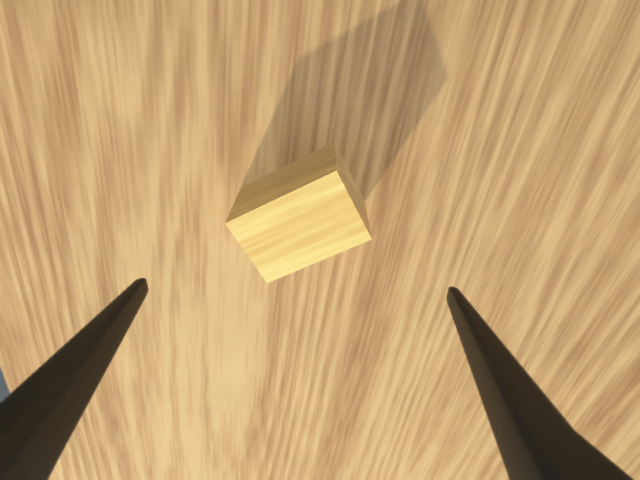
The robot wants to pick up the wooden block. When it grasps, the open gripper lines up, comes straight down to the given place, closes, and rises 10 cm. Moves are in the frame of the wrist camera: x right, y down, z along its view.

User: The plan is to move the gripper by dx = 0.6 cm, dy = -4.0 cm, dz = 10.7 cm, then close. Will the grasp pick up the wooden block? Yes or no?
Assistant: No

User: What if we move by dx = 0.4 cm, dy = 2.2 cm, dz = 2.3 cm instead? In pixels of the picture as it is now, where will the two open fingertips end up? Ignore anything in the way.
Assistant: (188, 343) and (436, 350)

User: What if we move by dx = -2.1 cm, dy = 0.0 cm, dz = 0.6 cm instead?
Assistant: (81, 282) and (367, 290)
